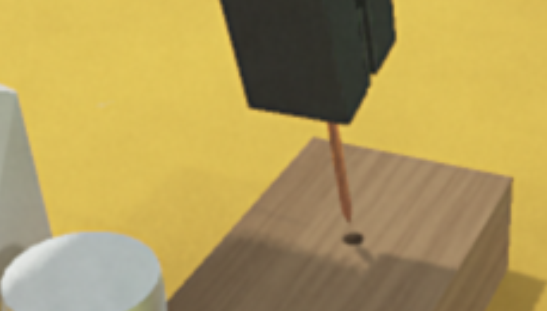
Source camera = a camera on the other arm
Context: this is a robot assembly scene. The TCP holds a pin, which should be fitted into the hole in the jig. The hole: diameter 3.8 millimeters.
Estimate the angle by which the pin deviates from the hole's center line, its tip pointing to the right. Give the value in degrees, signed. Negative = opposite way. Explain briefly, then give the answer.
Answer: Tip at (349, 222)
20 mm back along its center line: (334, 135)
If it were straight, that would be at (347, 119)
The difference has a component of 12.9 px to the left
At about 6.28 px/mm, that's 12.9 / 6.28 = 2.1 mm
Its rear end leans asin(2.1 / 20) = 6° that way, so its tip points to the right
Answer: +6
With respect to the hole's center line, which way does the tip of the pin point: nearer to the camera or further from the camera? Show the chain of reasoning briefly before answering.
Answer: Tip at (349, 222)
20 mm back along its center line: (334, 135)
If it were straight, that would be at (347, 119)
The difference has a component of 13.2 px nearer to the camera
At about 3.11 px/mm, that's 13.2 / 3.11 = 4.2 mm
Its rear end leans asin(4.2 / 20) = 12° that way, so its tip points further from the camera
Answer: further
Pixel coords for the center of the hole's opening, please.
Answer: (353, 238)
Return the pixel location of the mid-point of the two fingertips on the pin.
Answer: (323, 72)
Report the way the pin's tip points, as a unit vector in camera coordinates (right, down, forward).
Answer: [0.15, 0.73, 0.67]
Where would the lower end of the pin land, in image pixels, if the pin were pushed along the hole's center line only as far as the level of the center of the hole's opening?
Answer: (349, 243)
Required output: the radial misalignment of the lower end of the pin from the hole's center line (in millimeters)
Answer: 1.6
